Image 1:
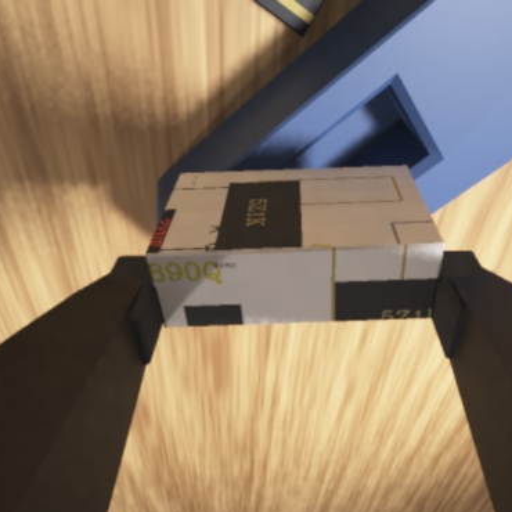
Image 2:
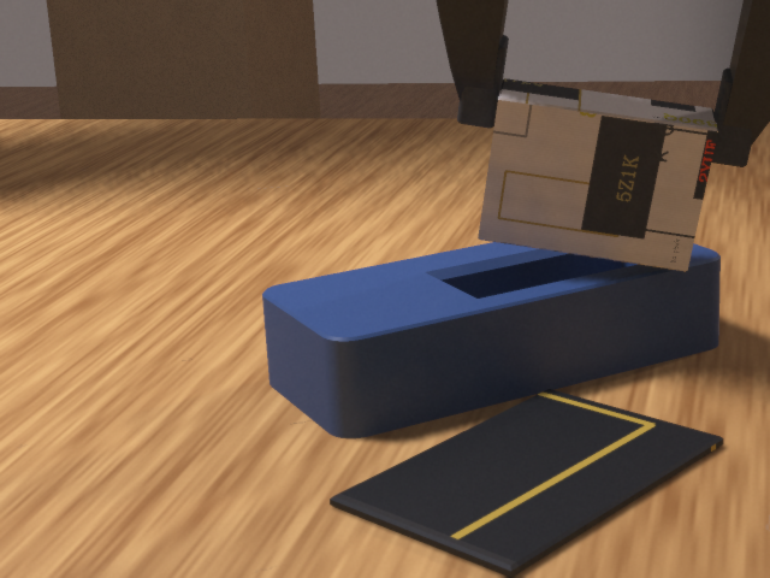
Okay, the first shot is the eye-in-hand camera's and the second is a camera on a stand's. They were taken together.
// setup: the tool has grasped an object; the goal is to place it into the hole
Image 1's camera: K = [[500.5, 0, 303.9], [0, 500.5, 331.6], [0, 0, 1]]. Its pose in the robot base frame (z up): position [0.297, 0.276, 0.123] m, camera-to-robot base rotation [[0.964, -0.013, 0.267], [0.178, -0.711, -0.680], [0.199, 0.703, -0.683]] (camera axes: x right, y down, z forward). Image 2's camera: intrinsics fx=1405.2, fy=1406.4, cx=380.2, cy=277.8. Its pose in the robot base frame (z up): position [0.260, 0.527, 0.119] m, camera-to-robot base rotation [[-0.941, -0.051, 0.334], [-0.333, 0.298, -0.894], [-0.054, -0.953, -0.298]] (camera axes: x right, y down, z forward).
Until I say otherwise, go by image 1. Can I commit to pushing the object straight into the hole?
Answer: Not yet. Tilt the object's tail end 7.4° to the right and 9.9° away from the viewer, pivoting on its leading end. Roll it 34.9° anticlockwise, as seen from its tail end. Move the object 5.0 mm to the right and 4.9 mm away from the viewer. Then guide it straight in.

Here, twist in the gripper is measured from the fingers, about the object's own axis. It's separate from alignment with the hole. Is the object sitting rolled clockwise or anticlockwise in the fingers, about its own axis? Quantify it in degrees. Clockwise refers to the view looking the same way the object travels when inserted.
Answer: anticlockwise, 1.3°
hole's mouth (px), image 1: (317, 198)
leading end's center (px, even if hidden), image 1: (295, 202)
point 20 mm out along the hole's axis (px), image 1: (338, 248)
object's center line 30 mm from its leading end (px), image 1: (296, 276)
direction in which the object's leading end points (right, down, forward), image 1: [-0.02, -0.63, 0.78]
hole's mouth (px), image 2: (555, 263)
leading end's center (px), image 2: (582, 243)
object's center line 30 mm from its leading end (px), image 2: (604, 119)
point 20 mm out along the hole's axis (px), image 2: (554, 179)
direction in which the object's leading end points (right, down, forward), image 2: [-0.10, 0.90, 0.43]
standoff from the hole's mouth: 5.7 mm
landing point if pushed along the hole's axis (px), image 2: (582, 266)
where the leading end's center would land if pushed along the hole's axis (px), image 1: (290, 189)

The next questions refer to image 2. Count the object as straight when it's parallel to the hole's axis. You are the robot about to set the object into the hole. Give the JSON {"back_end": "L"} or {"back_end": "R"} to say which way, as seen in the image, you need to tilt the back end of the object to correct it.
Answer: {"back_end": "L"}

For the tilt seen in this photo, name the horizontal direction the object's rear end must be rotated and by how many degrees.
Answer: Left, 9.9°
